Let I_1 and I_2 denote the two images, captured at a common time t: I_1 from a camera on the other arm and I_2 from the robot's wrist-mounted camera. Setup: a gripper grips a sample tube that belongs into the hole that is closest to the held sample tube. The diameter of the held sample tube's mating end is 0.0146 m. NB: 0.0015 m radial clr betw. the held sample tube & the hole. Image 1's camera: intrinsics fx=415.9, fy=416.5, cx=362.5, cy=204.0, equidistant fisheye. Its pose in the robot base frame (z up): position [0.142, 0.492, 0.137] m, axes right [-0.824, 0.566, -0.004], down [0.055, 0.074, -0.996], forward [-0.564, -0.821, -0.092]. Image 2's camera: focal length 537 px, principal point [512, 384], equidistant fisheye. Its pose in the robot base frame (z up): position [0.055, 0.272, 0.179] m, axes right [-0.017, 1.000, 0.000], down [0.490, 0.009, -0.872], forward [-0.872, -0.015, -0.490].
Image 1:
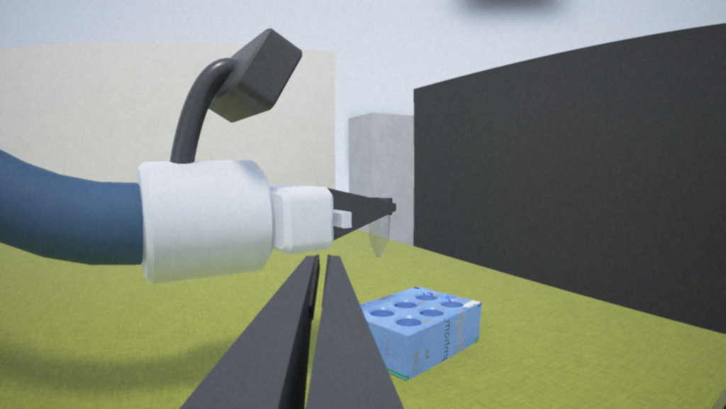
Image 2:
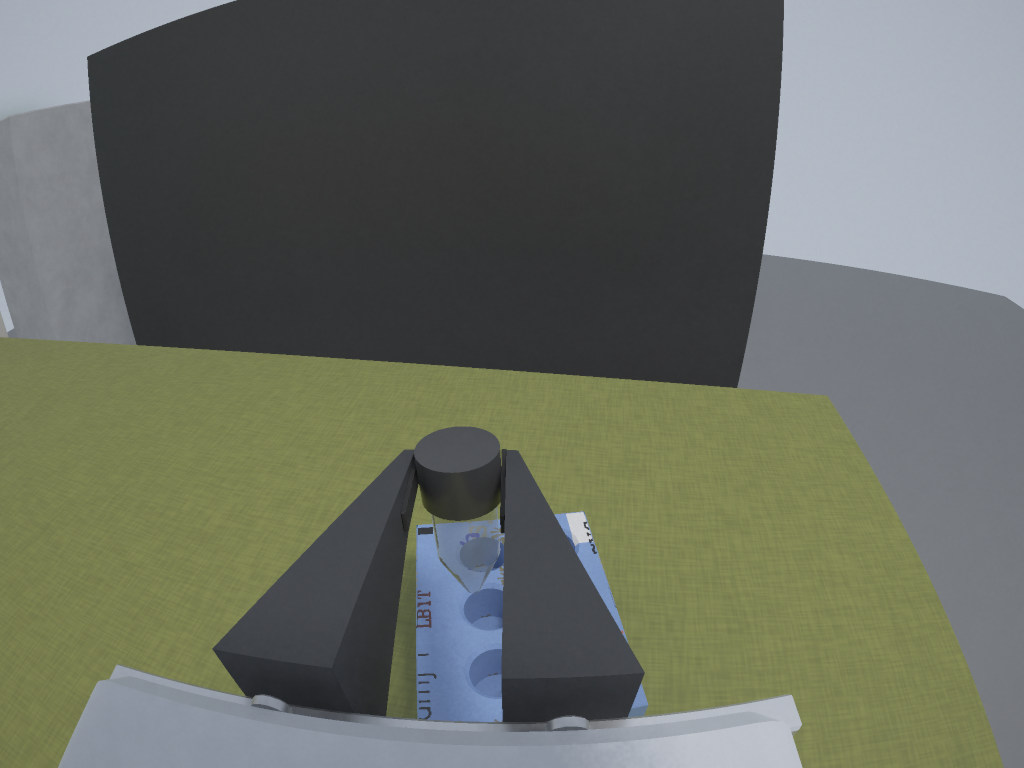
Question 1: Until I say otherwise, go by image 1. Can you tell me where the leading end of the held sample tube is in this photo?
[378, 256]

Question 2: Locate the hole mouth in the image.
[382, 311]

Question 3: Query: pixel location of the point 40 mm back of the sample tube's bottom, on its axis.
[379, 199]

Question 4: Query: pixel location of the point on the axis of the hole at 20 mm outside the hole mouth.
[382, 285]

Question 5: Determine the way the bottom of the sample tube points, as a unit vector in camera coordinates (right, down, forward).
[-0.02, 1.00, 0.02]

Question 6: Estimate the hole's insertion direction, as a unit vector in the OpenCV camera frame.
[0.00, 1.00, 0.09]

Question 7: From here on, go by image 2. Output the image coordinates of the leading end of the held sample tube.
[473, 588]

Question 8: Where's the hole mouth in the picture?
[498, 670]

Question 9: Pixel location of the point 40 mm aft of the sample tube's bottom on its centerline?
[457, 454]

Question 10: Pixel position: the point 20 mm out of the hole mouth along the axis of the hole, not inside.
[496, 634]

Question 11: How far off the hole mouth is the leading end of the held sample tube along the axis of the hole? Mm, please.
40 mm

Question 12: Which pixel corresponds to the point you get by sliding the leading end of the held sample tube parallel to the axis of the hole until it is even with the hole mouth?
[480, 668]

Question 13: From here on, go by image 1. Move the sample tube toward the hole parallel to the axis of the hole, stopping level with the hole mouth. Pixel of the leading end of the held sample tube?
[378, 309]

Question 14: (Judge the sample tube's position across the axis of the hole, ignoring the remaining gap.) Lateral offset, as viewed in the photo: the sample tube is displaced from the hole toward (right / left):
Left

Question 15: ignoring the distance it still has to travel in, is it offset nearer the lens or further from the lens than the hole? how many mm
further from the lens, 4 mm

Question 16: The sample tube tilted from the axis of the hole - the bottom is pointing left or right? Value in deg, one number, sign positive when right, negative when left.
-1

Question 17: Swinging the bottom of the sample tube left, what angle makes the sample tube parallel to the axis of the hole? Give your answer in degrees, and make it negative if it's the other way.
-1

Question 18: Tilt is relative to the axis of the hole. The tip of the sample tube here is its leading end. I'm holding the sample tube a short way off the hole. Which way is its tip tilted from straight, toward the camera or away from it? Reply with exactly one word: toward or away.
toward

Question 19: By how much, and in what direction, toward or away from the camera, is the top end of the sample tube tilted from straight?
4° away from the camera
